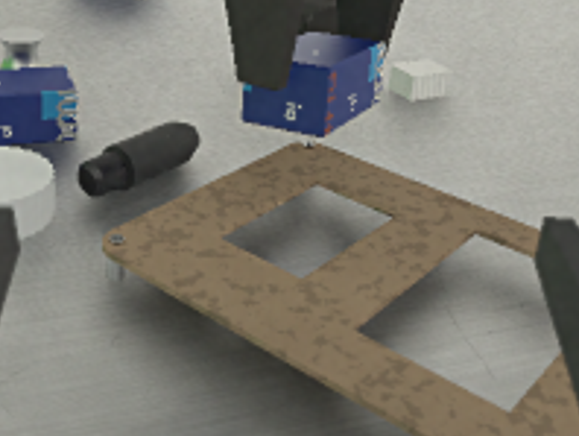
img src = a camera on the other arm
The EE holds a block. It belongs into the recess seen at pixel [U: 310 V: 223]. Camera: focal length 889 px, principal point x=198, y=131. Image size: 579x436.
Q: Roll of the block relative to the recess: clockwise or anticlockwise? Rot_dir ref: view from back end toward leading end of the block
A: Anticlockwise

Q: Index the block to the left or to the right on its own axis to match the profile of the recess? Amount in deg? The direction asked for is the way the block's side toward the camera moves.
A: 11° left

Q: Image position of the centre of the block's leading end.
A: x=313, y=112

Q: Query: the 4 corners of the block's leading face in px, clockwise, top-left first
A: x=245, y=122, x=306, y=91, x=376, y=104, x=322, y=138

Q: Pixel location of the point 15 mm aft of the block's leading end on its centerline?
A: x=317, y=65

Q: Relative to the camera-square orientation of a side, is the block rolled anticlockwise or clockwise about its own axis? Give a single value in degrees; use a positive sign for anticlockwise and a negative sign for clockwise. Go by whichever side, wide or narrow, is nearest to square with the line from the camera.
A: -22

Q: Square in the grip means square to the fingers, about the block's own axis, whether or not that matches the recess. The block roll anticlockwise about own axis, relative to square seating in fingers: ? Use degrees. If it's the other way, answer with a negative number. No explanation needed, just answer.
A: +11

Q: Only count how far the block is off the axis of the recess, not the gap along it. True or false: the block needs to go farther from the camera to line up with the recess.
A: False

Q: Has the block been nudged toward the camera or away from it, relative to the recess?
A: Away from it

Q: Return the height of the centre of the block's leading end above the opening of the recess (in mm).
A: 25.1

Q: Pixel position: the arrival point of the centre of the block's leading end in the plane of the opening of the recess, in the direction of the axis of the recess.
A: x=304, y=184

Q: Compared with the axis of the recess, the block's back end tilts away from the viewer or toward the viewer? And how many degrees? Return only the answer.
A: 7° away

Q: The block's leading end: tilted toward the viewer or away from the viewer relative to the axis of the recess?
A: Toward

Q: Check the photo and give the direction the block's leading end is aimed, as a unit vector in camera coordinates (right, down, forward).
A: [-0.04, 0.95, 0.30]

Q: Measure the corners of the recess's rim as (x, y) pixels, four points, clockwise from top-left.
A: x=218, y=233, x=317, y=179, x=395, y=213, x=301, y=275
